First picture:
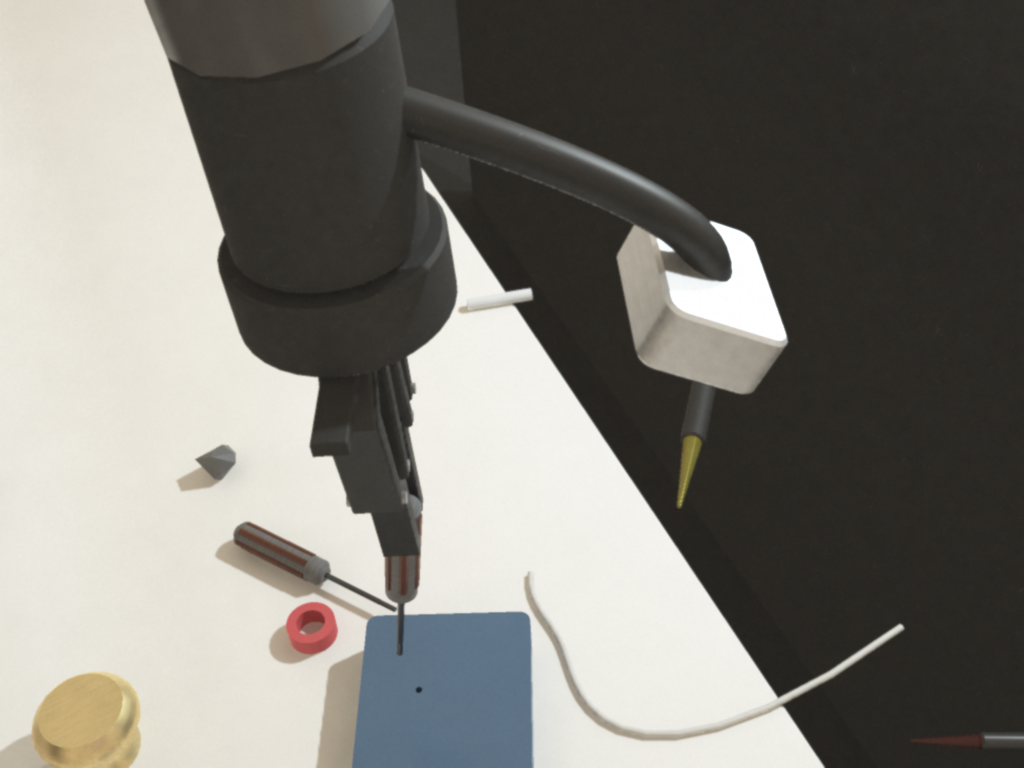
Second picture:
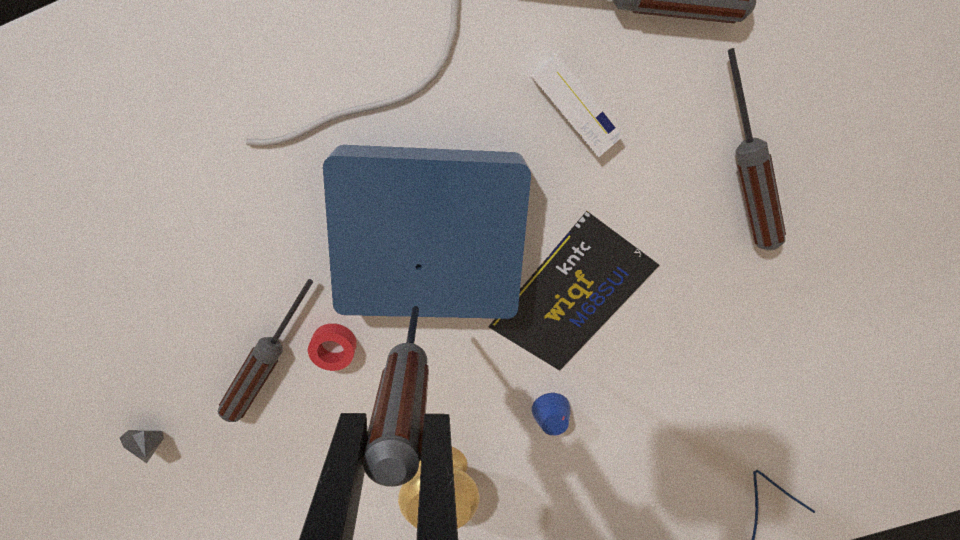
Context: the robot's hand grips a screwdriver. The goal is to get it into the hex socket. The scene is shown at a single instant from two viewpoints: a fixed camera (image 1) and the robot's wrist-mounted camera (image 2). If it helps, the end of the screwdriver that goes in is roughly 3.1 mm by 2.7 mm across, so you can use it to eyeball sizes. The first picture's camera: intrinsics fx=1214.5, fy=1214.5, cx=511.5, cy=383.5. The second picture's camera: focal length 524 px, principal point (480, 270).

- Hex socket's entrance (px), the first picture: (418, 689)
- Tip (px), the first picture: (399, 653)
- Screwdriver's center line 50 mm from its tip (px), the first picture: (401, 587)
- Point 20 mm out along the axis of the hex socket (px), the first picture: (414, 666)
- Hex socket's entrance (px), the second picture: (418, 267)
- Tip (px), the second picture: (415, 308)
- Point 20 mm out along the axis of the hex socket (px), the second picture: (416, 285)
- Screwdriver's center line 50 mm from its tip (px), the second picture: (407, 363)
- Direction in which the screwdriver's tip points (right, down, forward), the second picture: [-0.06, -0.31, 0.95]
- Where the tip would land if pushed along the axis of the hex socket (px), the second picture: (419, 277)
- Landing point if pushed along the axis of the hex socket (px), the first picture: (407, 690)
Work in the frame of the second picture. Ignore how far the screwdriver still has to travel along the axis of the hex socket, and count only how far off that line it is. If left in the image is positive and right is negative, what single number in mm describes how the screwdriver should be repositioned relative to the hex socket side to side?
+1 mm
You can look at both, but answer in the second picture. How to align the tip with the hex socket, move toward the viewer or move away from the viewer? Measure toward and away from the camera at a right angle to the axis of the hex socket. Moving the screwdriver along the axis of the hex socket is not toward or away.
Toward
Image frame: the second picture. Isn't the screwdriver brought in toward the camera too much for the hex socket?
No
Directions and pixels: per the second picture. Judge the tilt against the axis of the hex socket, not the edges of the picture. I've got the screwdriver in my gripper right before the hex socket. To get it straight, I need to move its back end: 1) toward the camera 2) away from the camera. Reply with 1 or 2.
2
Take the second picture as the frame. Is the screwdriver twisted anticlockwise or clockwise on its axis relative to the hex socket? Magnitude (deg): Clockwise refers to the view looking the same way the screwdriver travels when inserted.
Can't tell exactly from this view: probably between 26° clockwise and 11° anticlockwise. I'd look again from closer, or from another side.
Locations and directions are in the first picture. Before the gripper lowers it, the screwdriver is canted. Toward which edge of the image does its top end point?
Right
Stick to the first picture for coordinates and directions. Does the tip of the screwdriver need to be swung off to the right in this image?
Yes.
